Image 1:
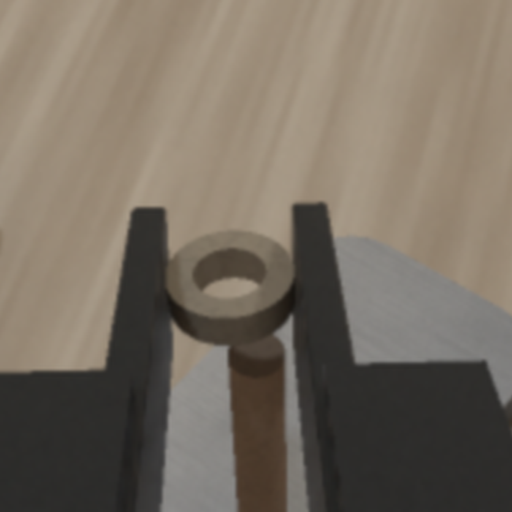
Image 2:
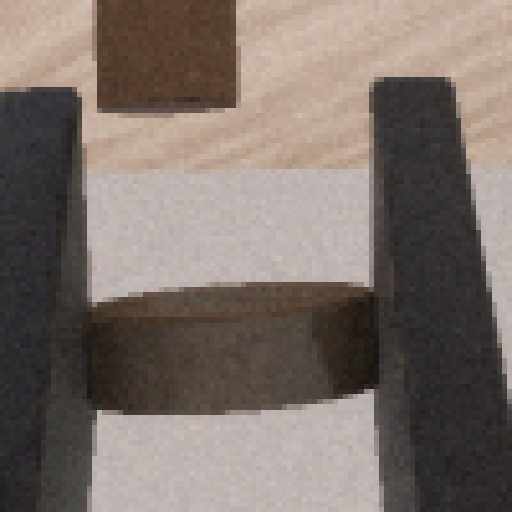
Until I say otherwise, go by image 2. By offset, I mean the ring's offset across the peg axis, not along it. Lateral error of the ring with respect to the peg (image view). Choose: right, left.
Right
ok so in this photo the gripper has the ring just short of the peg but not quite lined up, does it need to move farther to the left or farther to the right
farther to the left
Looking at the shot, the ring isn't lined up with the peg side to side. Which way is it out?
Right
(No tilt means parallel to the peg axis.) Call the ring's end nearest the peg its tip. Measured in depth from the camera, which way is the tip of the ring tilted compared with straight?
Toward the camera
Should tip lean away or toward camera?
away
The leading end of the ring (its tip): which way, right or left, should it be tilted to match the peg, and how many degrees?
Right, 2°
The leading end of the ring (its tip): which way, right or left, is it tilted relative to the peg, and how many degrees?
Left, 2°
